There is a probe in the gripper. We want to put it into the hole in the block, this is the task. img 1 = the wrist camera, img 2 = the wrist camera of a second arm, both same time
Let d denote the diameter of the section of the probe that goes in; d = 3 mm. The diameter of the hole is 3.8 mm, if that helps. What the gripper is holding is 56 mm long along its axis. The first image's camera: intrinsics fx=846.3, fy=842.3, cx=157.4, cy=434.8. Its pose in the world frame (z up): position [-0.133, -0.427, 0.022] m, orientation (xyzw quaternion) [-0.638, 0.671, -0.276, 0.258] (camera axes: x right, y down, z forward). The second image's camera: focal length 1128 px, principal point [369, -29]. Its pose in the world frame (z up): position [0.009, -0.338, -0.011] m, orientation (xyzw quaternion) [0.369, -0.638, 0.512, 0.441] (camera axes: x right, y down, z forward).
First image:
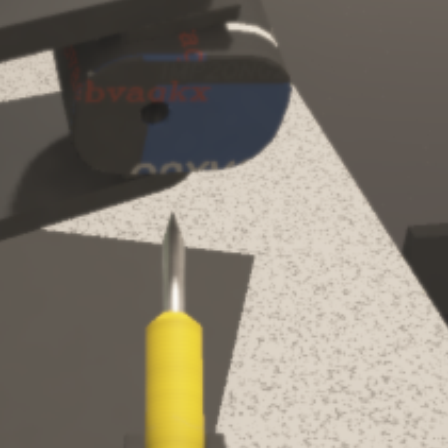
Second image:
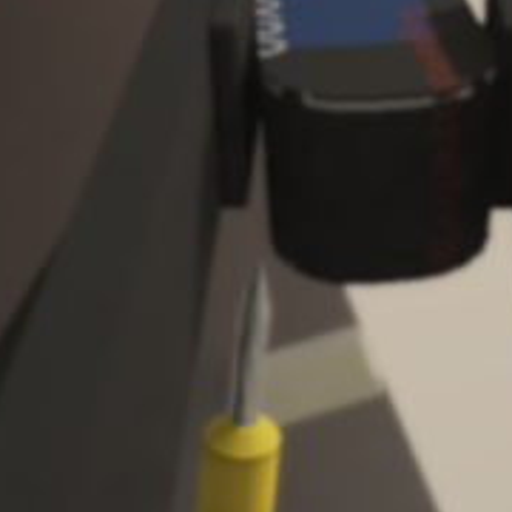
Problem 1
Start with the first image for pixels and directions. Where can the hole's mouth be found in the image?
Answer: [155, 115]

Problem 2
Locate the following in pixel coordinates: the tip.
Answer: [172, 213]

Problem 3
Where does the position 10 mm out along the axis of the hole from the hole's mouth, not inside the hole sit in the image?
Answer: [172, 175]

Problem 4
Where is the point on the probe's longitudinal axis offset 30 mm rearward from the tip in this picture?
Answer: [174, 421]

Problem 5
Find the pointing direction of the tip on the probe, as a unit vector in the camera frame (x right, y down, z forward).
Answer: [0.00, -0.95, 0.32]

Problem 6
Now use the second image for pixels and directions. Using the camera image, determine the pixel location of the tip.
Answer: [259, 263]

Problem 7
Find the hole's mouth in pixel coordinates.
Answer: [386, 215]

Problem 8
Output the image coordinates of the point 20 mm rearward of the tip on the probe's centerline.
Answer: [239, 459]

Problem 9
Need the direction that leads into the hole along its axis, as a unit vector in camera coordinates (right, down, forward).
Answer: [-0.01, -0.94, -0.35]

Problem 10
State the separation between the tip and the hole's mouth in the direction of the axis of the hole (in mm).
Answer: 6.1 mm

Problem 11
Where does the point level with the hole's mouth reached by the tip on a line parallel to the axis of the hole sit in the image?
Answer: [256, 206]

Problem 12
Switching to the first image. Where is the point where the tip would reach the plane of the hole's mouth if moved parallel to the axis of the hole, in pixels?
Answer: [163, 179]

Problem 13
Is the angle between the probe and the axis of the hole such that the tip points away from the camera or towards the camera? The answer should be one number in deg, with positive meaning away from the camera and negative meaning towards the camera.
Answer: -4.3

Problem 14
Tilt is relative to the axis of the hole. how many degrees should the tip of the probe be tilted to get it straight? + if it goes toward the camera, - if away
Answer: -4.3°

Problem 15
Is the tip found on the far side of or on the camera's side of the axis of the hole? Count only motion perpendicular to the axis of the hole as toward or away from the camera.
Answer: Far side

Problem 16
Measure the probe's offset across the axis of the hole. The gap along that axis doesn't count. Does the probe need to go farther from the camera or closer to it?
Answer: Closer to the camera, by 11.9 mm.

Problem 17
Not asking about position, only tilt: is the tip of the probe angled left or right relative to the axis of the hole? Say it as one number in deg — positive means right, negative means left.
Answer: 12.6

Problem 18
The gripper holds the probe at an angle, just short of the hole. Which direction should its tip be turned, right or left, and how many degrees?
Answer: Left, 12.6 degrees
